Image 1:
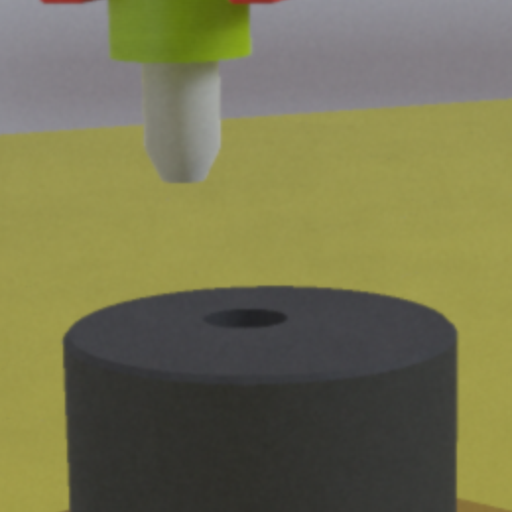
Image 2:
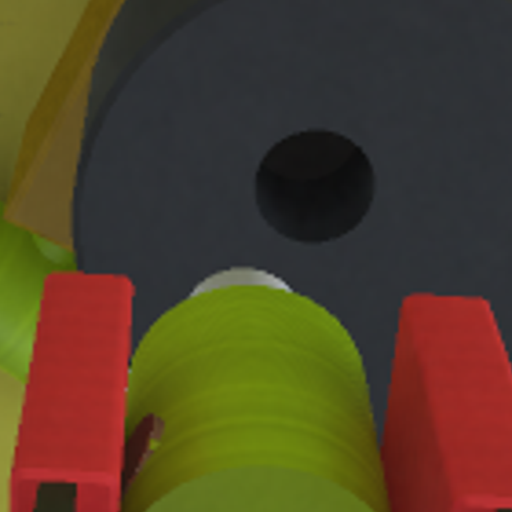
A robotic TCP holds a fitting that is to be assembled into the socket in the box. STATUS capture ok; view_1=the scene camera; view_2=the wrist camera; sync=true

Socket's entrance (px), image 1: (245, 318)
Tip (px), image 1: (183, 179)
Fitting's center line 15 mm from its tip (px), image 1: (180, 70)
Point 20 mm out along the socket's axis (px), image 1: (242, 177)
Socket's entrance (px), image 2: (314, 187)
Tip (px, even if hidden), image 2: (240, 301)
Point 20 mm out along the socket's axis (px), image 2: (328, 271)
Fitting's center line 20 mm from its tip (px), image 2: (247, 410)
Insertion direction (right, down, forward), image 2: [0.02, -0.48, 0.88]
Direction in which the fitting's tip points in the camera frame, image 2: [0.02, -0.48, 0.88]
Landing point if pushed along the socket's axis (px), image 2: (235, 214)
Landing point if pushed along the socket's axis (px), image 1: (187, 321)
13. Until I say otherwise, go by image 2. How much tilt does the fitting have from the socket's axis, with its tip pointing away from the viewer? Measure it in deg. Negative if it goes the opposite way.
-0.1
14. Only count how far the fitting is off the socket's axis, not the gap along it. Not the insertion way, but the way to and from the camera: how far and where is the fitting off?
2 mm too far from the camera
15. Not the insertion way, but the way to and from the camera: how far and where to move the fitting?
2 mm closer to the camera
